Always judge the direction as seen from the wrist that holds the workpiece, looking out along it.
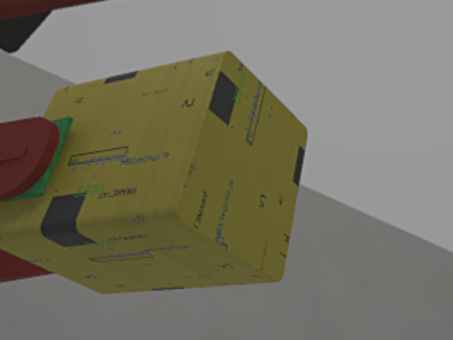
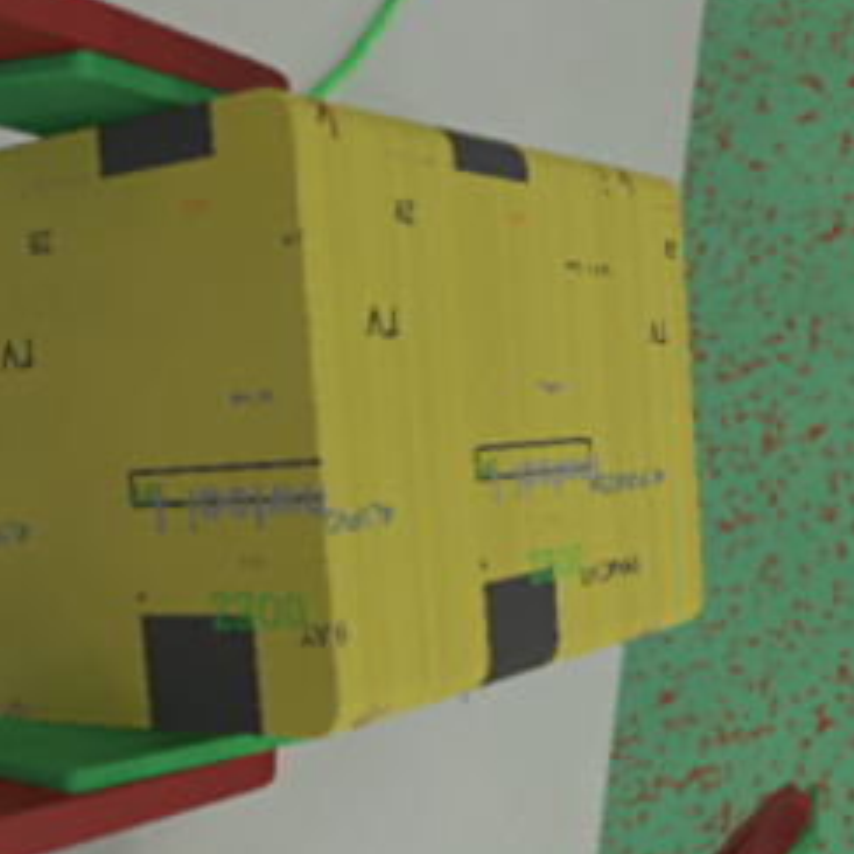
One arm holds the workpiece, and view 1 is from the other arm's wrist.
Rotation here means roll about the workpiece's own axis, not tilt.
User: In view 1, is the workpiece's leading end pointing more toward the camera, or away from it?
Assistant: Toward
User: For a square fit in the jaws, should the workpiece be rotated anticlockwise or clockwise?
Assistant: Clockwise
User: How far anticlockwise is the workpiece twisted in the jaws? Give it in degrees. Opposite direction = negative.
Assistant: +5
